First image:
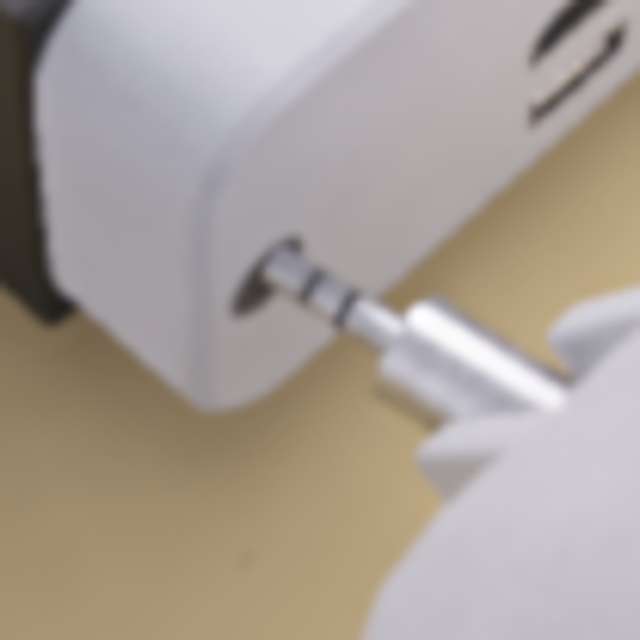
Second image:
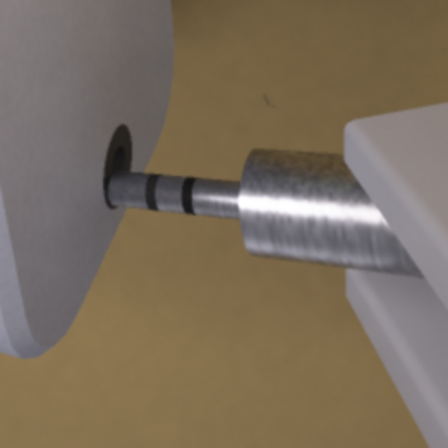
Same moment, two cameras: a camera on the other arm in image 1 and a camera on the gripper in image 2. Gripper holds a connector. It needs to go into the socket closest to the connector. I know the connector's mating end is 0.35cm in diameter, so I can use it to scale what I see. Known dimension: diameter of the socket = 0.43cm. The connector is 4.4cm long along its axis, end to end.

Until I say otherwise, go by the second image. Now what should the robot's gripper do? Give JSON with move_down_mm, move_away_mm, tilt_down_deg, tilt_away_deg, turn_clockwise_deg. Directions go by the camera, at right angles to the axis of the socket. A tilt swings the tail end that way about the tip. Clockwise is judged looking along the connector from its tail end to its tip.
{"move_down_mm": -2.2, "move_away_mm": 2.2, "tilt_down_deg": 5, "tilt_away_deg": 6, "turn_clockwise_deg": 0}
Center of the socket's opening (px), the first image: [267, 277]
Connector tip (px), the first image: [269, 260]
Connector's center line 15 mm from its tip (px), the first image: [417, 354]
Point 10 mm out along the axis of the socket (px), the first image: [353, 350]
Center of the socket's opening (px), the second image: [117, 166]
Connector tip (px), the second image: [111, 187]
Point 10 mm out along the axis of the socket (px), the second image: [219, 185]
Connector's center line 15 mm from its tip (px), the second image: [267, 203]
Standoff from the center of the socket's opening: 0 mm
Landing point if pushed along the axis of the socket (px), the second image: [107, 187]
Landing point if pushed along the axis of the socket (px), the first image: [266, 258]

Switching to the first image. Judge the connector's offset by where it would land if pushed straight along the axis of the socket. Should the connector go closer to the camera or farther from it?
Farther

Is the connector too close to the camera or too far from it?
Too close
